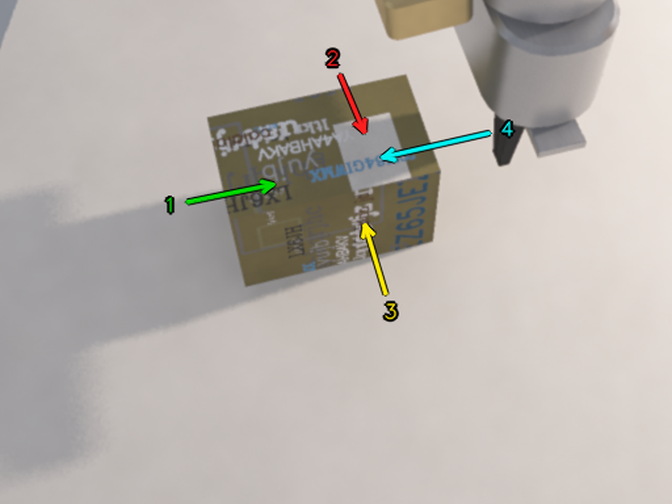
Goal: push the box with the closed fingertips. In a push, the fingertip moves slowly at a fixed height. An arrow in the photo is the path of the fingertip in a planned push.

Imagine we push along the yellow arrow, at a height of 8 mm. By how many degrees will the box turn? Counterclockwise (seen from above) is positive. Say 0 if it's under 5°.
19
